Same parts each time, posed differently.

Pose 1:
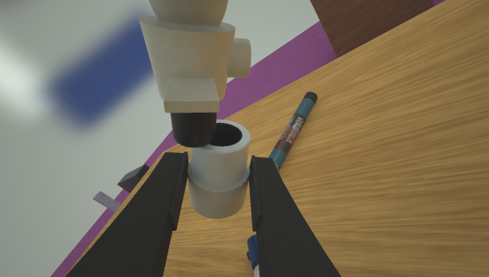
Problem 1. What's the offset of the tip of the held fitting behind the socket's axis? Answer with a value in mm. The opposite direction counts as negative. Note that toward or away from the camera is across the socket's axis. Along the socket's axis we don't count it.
-3.5
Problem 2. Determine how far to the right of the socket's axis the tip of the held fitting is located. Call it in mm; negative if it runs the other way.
-7.5
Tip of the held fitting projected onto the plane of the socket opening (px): x=195, y=139

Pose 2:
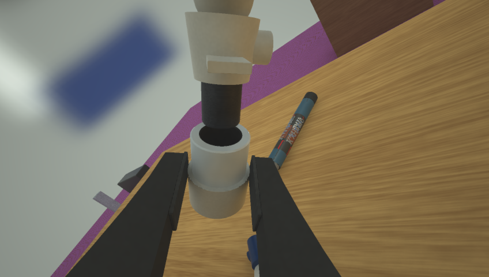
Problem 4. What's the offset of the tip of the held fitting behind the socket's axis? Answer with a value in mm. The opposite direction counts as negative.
2.4
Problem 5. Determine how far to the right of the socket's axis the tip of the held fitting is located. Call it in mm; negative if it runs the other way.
-0.1
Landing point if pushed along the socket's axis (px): x=220, y=129

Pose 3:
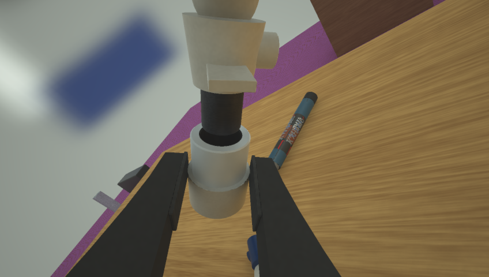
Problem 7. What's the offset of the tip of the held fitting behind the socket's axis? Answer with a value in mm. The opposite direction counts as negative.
-0.1
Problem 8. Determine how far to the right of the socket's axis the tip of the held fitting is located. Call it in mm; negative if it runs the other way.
0.0
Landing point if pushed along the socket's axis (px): x=220, y=133

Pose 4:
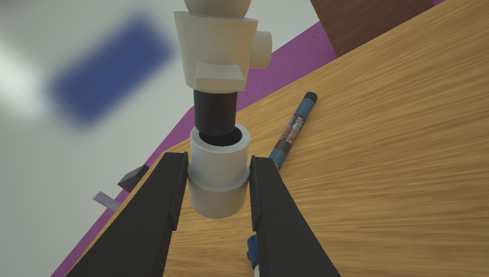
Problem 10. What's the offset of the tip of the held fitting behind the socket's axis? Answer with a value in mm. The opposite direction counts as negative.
-0.5
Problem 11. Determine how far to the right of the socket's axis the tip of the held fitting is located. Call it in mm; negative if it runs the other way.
-1.8
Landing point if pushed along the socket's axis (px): x=215, y=134

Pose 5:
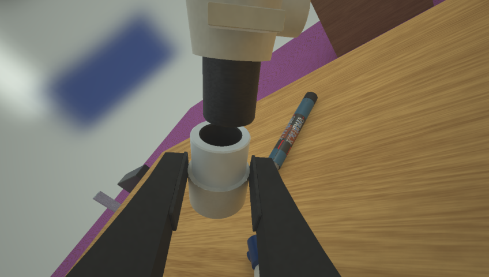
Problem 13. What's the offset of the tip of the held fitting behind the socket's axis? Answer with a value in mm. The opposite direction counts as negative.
-11.6
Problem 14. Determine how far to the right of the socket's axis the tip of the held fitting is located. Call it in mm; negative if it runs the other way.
1.9
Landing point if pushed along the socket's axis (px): x=226, y=158

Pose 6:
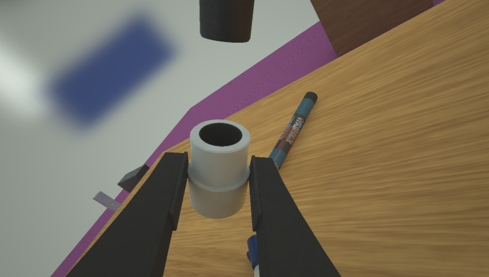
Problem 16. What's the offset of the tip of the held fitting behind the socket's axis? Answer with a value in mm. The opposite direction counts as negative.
0.0
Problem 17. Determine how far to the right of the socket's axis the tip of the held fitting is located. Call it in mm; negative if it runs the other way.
0.0
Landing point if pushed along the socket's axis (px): x=220, y=133

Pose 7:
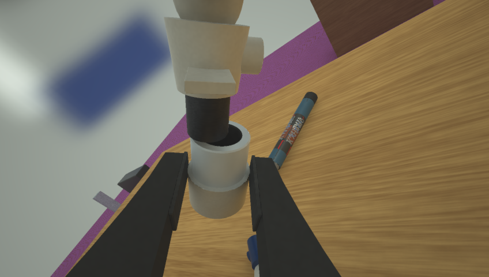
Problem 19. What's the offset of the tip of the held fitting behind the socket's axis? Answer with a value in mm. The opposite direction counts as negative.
-2.5
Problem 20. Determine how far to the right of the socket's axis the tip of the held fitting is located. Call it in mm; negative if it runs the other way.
-3.9
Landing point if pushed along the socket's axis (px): x=208, y=137

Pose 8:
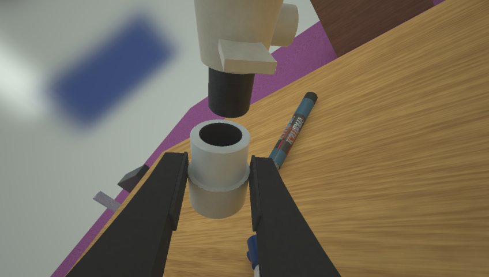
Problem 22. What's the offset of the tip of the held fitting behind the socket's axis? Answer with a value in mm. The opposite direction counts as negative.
0.2
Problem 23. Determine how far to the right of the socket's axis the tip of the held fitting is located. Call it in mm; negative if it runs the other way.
1.9
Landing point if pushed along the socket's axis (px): x=227, y=133
